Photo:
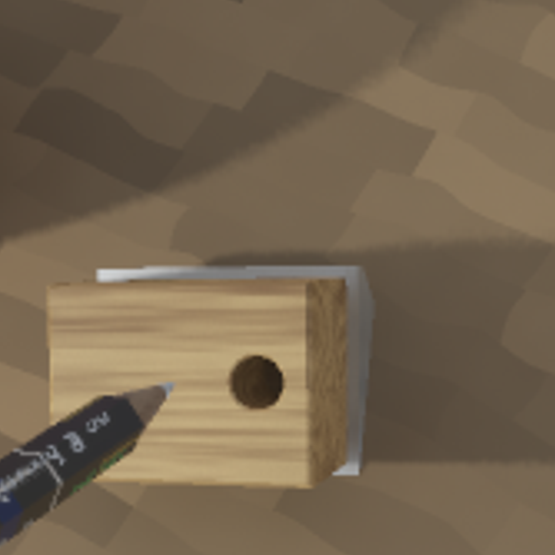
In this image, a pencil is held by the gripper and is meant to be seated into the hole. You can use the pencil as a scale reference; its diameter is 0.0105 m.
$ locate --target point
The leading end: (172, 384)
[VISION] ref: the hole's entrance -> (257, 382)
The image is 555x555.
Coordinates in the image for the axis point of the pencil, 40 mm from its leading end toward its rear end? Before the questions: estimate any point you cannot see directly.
(42, 473)
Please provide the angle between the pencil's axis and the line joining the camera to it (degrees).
36°
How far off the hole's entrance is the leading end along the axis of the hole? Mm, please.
Hard to tell from nearly end-on: roughly 65 to 100 mm. A side view would help.
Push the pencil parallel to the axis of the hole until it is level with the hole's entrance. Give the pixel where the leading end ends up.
(268, 357)
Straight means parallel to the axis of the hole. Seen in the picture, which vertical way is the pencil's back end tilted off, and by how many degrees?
Down, 16°
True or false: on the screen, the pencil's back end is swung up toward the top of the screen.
False
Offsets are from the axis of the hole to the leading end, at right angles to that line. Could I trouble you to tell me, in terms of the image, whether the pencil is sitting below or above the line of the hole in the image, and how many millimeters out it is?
Above, 5.5 mm
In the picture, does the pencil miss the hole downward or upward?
It misses upward in the picture.
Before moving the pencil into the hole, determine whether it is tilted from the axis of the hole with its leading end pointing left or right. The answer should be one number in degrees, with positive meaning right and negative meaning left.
+13
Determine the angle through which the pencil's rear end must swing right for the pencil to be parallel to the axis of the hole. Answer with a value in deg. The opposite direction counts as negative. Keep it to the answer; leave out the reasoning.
+13
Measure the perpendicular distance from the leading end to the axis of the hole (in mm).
6.0 mm
